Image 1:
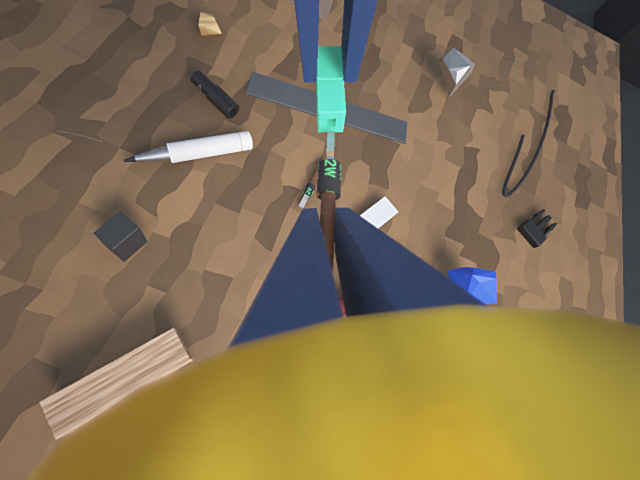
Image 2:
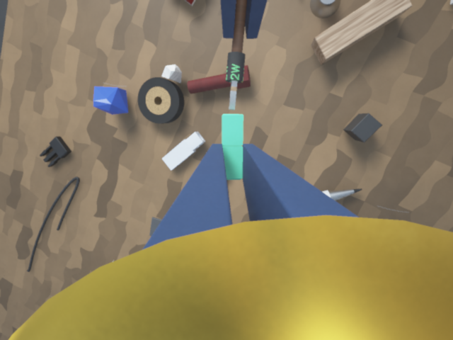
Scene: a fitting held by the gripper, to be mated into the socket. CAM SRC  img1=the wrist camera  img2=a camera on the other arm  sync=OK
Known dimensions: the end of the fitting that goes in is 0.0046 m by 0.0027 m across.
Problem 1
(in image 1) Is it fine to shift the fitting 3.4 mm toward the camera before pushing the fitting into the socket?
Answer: Not yet. Tilt the fitting's tail end 5° right, pivoting on its leading end. Then make that move, and guide it straight in.
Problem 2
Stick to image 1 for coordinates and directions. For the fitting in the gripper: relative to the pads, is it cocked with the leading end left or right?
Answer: right
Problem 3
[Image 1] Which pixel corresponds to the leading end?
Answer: (330, 134)
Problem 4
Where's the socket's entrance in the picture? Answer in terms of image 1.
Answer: (331, 122)
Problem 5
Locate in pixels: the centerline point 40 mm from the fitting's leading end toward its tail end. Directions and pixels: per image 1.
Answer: (326, 232)
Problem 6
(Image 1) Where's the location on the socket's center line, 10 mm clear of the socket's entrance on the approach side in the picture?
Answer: (332, 145)
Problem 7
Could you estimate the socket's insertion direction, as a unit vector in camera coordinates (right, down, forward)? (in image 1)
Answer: [-0.03, -0.95, 0.32]
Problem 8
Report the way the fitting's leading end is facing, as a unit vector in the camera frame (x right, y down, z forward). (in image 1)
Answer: [0.05, -0.95, 0.32]
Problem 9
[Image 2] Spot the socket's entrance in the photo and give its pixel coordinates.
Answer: (232, 114)
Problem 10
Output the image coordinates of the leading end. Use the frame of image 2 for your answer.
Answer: (231, 109)
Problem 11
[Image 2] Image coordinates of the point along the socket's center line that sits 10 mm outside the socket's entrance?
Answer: (232, 93)
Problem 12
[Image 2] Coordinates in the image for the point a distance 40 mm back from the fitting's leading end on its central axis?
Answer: (239, 23)
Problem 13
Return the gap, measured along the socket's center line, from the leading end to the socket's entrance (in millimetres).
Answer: 2.6 mm
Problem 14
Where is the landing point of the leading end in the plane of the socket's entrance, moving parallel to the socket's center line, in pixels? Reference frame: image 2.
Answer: (231, 114)
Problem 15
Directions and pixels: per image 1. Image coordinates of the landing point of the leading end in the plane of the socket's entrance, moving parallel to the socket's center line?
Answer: (330, 128)
